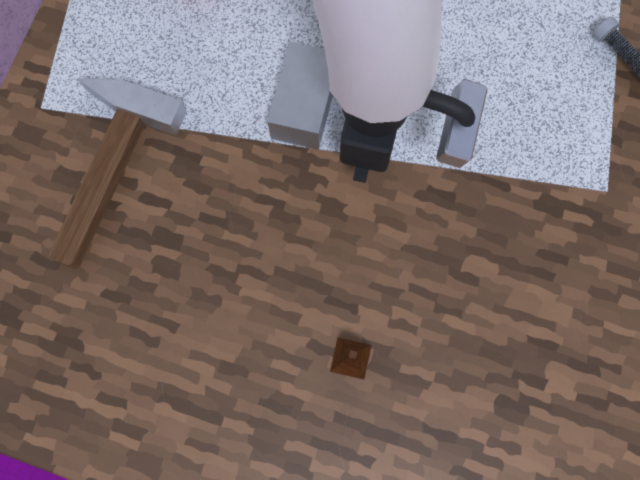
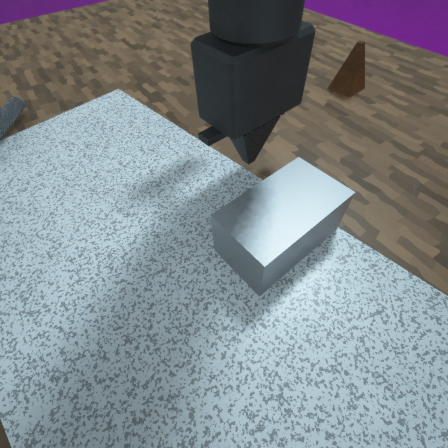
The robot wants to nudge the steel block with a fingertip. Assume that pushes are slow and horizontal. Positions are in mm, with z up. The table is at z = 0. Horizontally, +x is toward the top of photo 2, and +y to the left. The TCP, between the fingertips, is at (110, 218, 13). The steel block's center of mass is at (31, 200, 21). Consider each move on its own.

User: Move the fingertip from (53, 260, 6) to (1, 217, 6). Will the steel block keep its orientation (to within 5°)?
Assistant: No

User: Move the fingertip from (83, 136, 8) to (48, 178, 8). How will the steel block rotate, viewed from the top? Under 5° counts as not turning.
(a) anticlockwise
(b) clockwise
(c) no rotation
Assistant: c

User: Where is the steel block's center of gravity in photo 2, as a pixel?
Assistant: (280, 223)

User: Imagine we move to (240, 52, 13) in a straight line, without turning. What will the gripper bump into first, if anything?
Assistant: Nothing

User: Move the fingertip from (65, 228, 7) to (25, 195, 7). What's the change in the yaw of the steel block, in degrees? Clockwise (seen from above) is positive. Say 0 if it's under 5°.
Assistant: 0

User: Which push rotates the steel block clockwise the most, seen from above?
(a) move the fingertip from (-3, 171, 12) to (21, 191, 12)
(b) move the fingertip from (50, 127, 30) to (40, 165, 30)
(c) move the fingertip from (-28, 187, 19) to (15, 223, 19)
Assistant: (c)

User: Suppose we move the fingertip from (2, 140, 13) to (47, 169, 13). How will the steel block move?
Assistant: It slides, and turns counterclockwise by about 25° (seen from above).

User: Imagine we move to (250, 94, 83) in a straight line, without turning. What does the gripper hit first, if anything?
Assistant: Nothing

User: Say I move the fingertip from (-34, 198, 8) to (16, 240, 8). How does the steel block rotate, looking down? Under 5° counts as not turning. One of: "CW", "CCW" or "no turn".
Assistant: CW

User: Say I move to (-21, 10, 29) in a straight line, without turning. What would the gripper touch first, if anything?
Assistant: The steel block

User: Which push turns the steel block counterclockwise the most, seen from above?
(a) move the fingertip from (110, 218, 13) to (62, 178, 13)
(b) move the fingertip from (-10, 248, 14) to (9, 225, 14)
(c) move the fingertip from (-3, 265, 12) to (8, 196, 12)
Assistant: (c)

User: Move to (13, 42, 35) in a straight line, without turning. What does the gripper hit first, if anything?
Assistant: The steel block

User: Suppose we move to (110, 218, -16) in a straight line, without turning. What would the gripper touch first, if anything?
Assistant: The table
